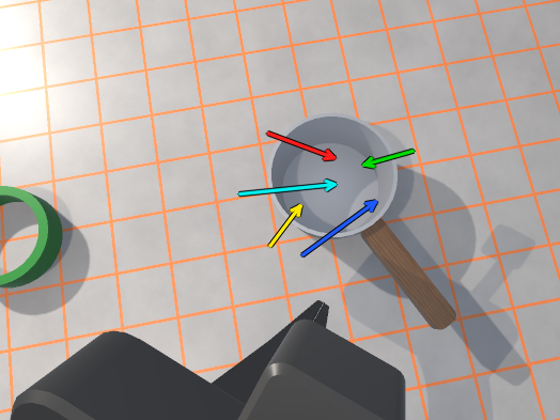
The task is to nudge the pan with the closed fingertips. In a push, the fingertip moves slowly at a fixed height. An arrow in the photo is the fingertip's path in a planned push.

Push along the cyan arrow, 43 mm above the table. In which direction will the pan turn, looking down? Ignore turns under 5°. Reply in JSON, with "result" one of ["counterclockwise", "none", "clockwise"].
{"result": "none"}
